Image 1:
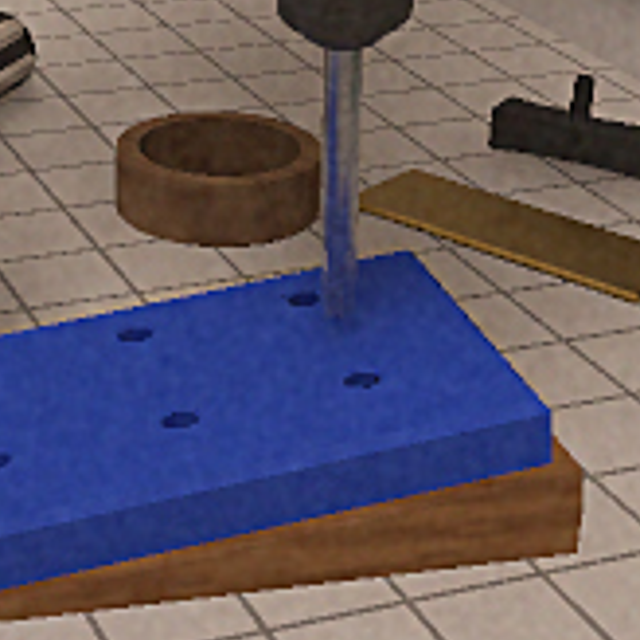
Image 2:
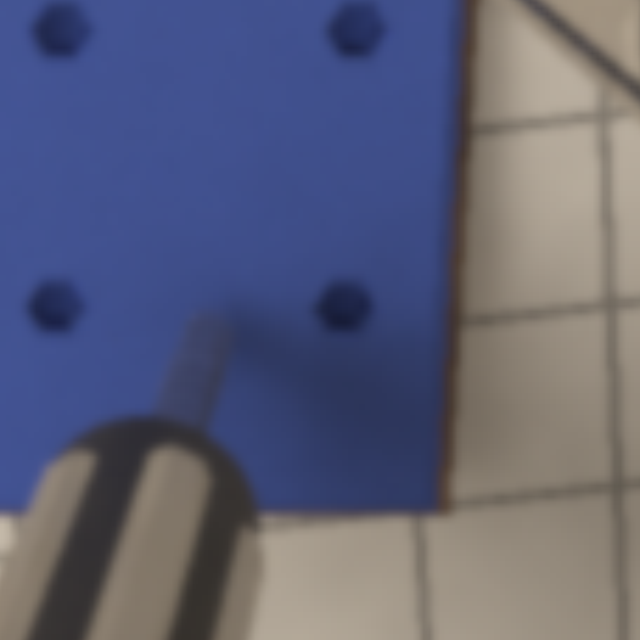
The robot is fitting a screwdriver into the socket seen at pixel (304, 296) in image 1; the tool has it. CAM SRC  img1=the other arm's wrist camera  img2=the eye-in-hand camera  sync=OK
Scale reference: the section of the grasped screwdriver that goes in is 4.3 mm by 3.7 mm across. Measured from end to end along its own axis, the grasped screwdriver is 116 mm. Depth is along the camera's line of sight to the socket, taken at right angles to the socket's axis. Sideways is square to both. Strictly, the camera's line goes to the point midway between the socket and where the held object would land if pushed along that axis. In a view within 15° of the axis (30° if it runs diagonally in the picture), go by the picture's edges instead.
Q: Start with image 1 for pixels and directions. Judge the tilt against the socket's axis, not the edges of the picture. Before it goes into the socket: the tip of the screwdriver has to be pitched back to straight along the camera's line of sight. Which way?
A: Toward the lens
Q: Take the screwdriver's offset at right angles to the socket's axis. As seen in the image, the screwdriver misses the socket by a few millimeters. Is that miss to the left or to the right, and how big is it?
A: To the right, 4.1 mm
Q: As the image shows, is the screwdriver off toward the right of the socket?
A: Yes
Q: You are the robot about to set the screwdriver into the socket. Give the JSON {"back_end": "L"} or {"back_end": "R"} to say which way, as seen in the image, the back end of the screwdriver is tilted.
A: {"back_end": "R"}
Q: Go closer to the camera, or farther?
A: Farther.
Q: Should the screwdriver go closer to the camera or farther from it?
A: Farther
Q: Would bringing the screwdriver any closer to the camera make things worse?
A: Yes
